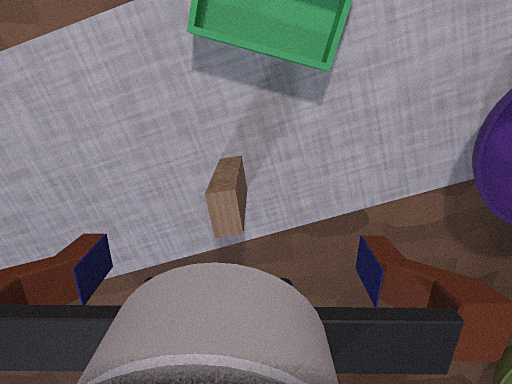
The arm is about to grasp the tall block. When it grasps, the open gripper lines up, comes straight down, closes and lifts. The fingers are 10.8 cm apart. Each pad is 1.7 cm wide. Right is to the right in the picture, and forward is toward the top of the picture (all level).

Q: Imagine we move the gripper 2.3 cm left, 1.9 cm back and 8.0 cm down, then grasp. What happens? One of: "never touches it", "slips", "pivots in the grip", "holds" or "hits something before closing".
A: holds

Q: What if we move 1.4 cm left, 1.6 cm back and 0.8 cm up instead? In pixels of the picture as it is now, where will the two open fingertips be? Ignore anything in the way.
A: [76, 292] and [326, 294]

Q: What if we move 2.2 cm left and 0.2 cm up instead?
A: [56, 252] and [307, 254]

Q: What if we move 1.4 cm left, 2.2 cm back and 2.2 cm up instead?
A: [60, 327] and [332, 329]

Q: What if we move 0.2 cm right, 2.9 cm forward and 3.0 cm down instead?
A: [131, 166] and [350, 168]
